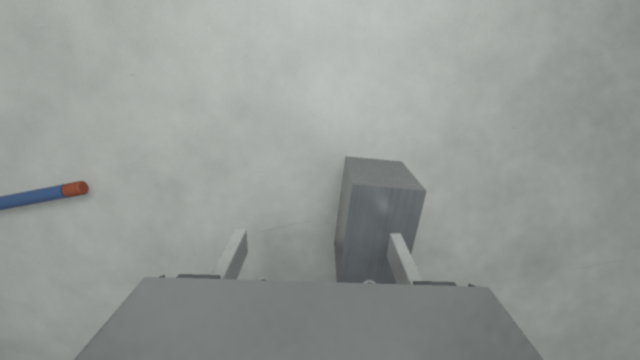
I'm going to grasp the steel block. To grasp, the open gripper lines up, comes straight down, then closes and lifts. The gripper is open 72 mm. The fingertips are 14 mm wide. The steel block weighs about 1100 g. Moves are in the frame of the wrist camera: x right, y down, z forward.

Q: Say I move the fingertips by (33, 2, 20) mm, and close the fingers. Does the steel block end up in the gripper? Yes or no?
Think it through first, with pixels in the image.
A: Open fingertips: (313, 238) and (437, 241)
Their height above the table: 45 mm
Way in: clear.
The fingers overlap it by 6 mm from their tips.
Width at the pads: 39 mm
Once gripped, the pads press on it head-on.
Weight: about 1100 g
Center of mass: (371, 221), 1 mm horizontally from the middle of where it's gripped
The pads can hold that.
Answer: Yes
